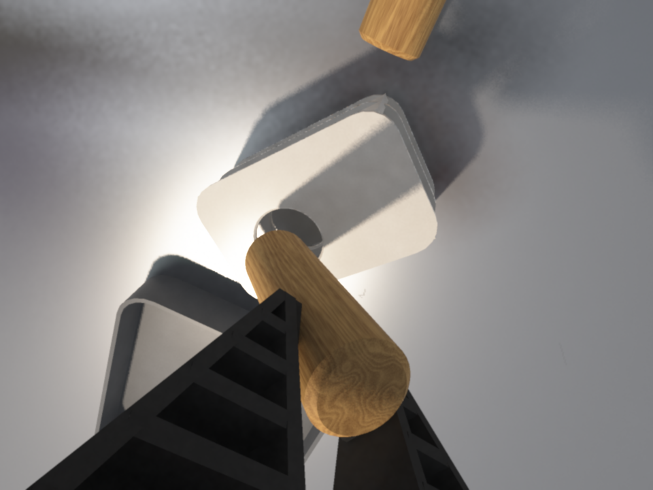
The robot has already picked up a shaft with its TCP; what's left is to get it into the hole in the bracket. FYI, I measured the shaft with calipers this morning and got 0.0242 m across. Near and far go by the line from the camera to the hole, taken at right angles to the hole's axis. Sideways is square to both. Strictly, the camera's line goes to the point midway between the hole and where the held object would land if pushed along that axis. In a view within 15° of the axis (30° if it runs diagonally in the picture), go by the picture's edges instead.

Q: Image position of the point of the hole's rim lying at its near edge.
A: (304, 215)
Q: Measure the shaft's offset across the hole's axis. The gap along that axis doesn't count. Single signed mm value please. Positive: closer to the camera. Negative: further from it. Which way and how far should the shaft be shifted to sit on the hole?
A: 3
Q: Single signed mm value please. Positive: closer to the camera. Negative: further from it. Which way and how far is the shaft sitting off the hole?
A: -3
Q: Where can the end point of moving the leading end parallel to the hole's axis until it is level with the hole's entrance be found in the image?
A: (284, 245)
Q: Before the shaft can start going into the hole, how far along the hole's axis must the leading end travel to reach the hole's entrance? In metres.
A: 0.011 m
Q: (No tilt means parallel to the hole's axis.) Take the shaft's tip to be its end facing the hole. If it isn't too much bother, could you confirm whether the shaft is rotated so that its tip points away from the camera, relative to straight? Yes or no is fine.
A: Yes
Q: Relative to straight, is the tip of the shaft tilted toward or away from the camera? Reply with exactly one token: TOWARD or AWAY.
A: AWAY
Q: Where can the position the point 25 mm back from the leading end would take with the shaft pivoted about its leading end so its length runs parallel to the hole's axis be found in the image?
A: (253, 295)
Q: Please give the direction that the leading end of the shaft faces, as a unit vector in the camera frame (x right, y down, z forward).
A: [-0.32, -0.31, 0.89]
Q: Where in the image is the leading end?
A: (275, 259)
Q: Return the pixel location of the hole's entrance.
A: (288, 241)
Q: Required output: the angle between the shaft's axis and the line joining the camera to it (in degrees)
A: 24
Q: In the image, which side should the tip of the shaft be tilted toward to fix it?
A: Right
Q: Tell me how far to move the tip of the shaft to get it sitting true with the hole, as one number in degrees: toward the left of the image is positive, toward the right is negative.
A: -21°
